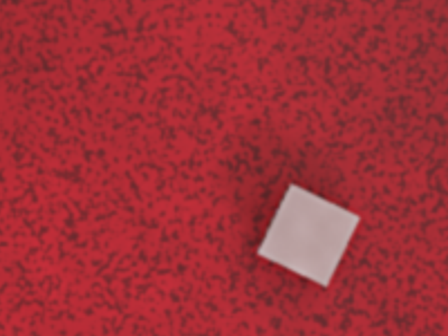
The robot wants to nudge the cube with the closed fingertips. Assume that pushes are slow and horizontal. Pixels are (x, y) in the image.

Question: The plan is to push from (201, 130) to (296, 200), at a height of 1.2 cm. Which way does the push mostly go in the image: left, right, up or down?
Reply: right

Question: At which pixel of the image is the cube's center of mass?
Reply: (306, 235)

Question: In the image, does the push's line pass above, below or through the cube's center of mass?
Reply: Above it

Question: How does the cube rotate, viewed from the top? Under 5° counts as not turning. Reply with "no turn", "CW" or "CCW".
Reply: CW
